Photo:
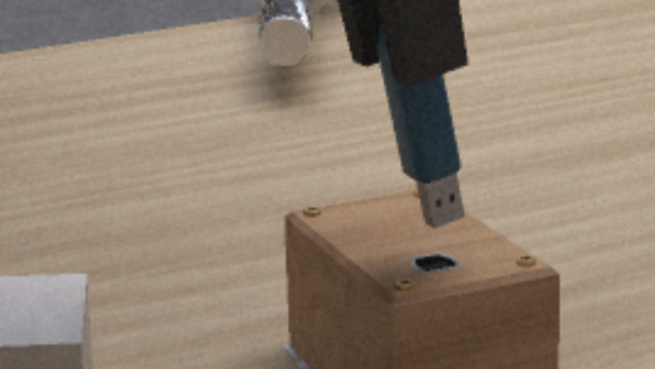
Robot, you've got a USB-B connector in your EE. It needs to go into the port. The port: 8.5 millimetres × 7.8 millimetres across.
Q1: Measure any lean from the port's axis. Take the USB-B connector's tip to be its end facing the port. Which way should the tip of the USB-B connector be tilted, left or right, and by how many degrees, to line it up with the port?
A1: Left, 10 degrees

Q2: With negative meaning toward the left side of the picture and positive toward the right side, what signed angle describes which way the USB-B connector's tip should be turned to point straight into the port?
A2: -10°

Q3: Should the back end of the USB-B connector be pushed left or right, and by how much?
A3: Right, 10°

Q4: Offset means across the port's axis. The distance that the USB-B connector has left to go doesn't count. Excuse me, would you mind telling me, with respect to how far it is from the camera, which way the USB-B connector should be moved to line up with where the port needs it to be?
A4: Nearer the camera

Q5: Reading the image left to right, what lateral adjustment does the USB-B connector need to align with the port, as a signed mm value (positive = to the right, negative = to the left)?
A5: -1.9 mm

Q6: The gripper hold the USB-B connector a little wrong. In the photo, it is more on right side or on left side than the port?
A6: Right side

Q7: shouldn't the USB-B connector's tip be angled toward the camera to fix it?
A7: yes

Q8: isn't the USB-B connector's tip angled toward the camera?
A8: no
